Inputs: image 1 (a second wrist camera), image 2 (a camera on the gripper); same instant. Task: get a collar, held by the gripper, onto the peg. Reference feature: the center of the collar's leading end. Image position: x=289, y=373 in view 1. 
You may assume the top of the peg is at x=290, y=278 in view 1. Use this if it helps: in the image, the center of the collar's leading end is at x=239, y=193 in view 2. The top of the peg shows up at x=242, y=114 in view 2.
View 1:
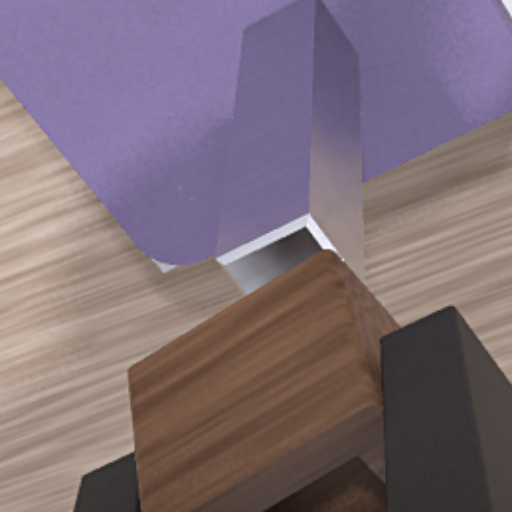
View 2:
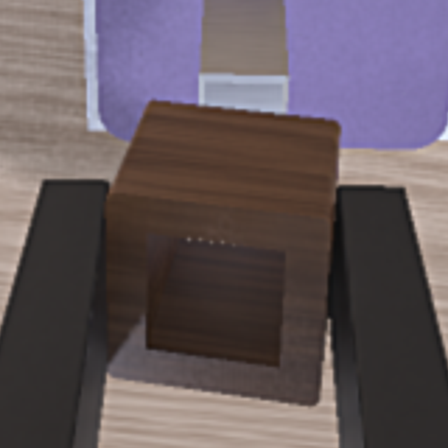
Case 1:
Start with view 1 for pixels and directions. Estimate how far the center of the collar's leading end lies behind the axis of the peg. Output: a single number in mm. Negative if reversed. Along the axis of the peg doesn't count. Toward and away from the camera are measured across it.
-0.2
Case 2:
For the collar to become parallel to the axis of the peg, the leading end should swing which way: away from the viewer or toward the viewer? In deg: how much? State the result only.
away, 3°
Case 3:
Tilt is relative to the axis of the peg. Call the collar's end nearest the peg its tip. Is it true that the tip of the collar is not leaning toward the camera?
No
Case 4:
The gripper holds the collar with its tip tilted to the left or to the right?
The tip is tilted to the left.
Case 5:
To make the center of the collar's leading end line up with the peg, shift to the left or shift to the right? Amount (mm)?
left, 0.3 mm
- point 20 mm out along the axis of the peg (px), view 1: x=283, y=426
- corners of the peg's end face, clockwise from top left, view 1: x=224, y=265, x=306, y=226, x=355, y=292, x=275, y=329
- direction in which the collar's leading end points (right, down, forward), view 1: [-0.20, -0.47, 0.86]
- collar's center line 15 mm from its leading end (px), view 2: x=219, y=280
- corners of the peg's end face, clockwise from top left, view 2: x=204, y=82, x=283, y=84, x=279, y=145, x=203, y=143
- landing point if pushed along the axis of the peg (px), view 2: x=239, y=114
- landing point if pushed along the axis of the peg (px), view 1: x=293, y=277
